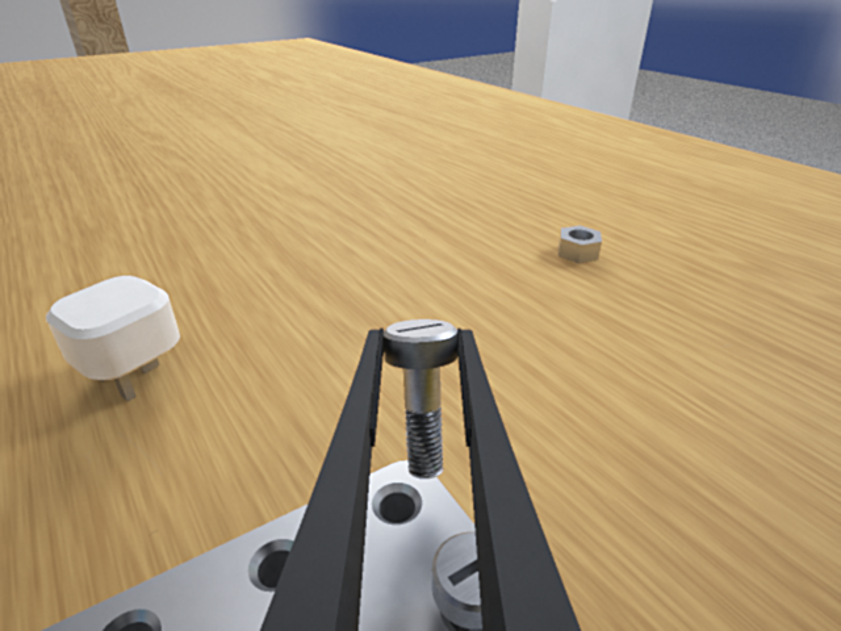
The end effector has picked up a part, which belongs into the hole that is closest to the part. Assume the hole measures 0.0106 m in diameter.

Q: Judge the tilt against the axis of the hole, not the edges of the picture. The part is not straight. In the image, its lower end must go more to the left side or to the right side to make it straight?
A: left
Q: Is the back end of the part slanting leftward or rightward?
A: It slants leftward.
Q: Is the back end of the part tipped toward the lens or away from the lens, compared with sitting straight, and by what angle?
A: Away from the lens, 20°
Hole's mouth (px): (397, 502)
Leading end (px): (425, 470)
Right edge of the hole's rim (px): (415, 502)
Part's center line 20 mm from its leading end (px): (422, 402)
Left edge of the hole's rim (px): (378, 503)
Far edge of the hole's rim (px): (397, 487)
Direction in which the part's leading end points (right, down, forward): [0.04, 0.97, 0.24]
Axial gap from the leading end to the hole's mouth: 13.8 mm
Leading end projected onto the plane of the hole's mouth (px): (425, 502)
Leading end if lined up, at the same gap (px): (395, 470)
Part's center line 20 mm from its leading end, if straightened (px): (425, 417)
